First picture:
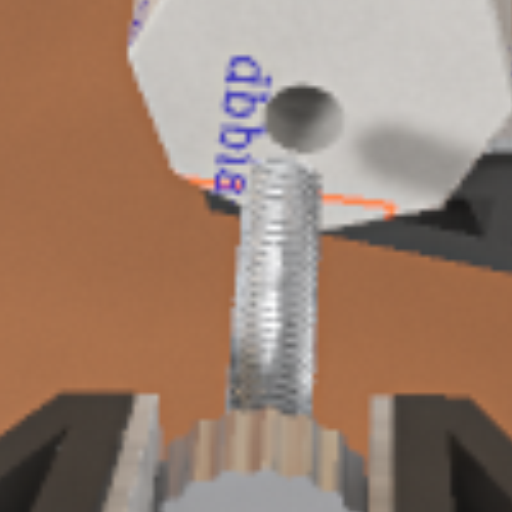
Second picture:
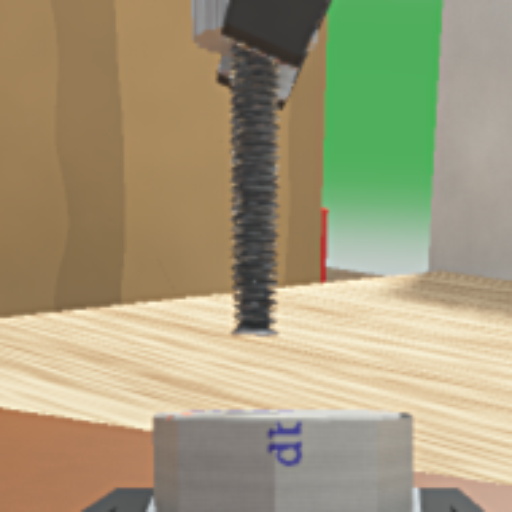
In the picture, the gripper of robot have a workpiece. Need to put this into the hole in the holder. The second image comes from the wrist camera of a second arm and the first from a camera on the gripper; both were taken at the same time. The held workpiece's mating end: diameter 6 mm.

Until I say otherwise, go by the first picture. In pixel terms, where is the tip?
(283, 184)
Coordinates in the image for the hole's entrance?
(304, 119)
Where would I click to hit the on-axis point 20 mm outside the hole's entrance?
(295, 280)
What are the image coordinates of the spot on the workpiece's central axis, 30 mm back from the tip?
(266, 453)
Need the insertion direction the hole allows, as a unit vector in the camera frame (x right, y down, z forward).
[-0.02, -0.71, 0.71]
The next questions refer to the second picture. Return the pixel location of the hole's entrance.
(252, 412)
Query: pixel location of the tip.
(254, 335)
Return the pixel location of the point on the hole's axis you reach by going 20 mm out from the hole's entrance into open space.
(250, 241)
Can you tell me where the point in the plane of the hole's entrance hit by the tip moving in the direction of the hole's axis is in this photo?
(255, 412)
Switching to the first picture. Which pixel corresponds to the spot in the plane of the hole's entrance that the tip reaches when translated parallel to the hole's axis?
(287, 114)
